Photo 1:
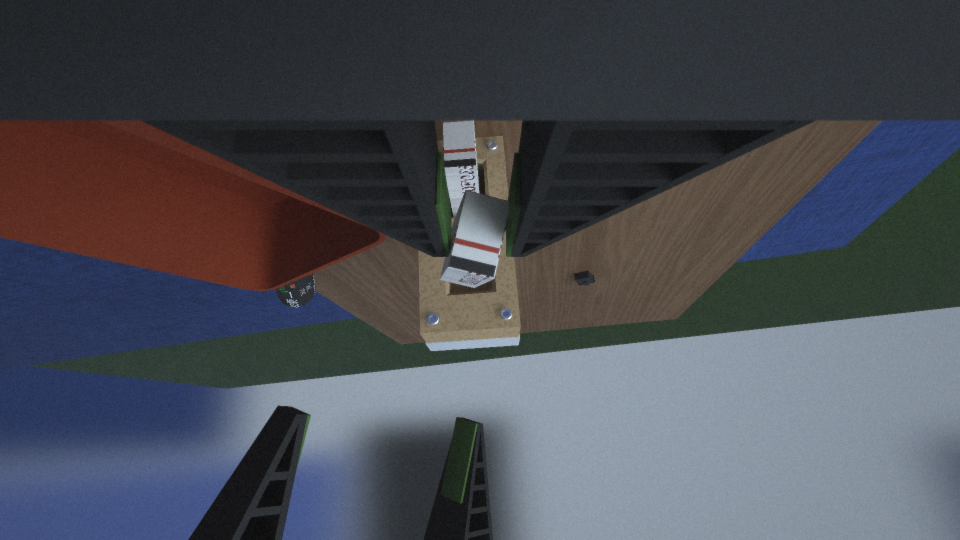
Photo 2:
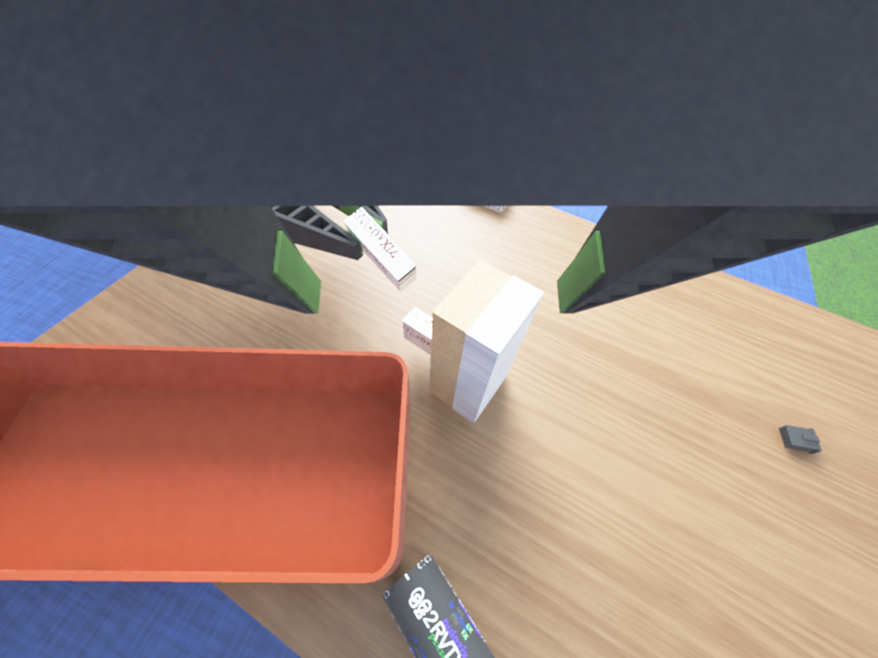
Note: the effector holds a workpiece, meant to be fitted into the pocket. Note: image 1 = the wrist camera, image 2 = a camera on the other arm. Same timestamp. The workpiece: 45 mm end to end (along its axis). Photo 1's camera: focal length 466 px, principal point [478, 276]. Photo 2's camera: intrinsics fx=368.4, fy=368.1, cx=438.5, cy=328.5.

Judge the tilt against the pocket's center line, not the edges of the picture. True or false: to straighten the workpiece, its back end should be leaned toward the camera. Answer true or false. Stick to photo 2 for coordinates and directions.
false
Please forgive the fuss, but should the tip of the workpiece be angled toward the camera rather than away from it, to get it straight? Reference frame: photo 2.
Yes
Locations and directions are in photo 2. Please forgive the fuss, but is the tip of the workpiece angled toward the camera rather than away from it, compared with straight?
No
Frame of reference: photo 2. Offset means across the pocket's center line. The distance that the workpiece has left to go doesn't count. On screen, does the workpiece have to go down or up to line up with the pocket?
Down
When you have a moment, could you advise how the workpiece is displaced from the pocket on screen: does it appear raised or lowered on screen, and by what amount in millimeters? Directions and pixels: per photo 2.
Raised, 4.8 mm
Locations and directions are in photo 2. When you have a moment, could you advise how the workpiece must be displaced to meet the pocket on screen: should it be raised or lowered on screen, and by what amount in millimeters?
Lowered, 4.8 mm
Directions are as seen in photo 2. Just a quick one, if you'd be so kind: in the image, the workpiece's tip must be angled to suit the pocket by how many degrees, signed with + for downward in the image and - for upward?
-16°
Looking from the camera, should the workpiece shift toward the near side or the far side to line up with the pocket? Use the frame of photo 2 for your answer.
Far side
